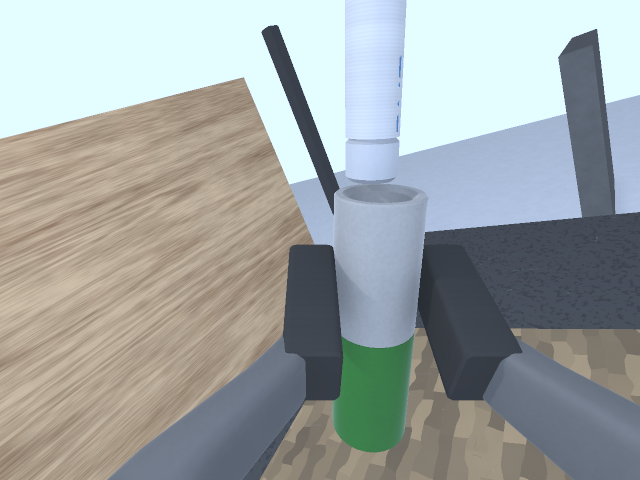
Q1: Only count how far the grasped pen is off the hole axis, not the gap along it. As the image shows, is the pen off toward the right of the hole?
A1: No
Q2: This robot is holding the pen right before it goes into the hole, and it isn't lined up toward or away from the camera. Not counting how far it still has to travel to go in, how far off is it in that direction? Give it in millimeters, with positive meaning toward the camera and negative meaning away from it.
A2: -4.4 mm
